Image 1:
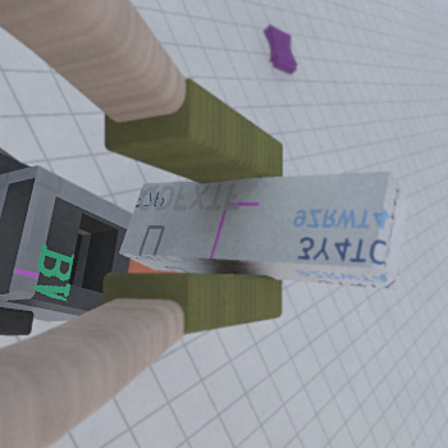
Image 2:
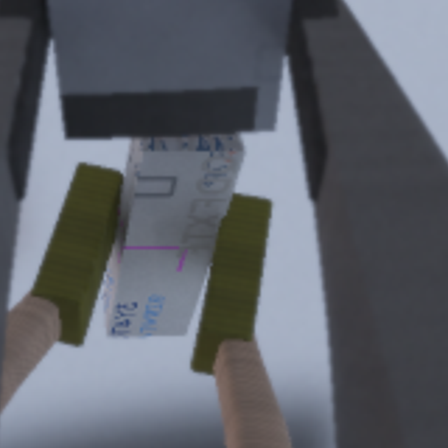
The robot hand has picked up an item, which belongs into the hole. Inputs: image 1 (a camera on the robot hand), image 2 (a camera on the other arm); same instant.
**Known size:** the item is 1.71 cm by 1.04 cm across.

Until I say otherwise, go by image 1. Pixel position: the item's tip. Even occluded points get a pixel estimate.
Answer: (145, 227)
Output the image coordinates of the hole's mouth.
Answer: (95, 254)
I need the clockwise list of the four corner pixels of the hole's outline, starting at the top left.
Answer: (82, 213), (118, 229), (107, 294), (68, 284)
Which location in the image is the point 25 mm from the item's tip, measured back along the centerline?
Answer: (231, 229)
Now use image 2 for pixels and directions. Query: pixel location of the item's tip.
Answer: (191, 124)
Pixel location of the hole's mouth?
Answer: (158, 60)
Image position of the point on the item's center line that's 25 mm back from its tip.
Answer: (168, 219)
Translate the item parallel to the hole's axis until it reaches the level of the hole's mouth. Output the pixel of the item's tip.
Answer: (193, 58)
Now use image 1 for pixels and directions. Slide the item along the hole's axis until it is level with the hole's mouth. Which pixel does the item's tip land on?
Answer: (99, 234)
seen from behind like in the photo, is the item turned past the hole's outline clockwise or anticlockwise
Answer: clockwise
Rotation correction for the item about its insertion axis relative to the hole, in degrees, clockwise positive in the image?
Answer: -4
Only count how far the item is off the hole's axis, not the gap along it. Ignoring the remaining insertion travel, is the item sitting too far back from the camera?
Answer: Yes.
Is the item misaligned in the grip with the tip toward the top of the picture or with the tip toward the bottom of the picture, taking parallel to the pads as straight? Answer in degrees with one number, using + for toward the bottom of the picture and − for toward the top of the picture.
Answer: -4
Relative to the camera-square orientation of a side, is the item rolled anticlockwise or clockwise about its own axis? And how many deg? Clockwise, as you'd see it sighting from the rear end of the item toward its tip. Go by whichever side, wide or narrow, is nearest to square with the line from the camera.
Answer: 25 deg clockwise
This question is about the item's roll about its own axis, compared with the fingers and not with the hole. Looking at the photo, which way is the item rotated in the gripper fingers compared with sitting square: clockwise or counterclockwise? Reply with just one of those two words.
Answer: clockwise
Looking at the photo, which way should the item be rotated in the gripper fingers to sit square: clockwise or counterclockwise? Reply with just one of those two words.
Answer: counterclockwise
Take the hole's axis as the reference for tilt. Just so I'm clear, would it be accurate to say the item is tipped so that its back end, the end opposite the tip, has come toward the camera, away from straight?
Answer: Yes
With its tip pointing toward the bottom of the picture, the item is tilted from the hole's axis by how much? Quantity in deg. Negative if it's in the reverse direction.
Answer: -7
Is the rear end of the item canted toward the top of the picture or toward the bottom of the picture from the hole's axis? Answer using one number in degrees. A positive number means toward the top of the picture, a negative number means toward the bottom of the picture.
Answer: -7
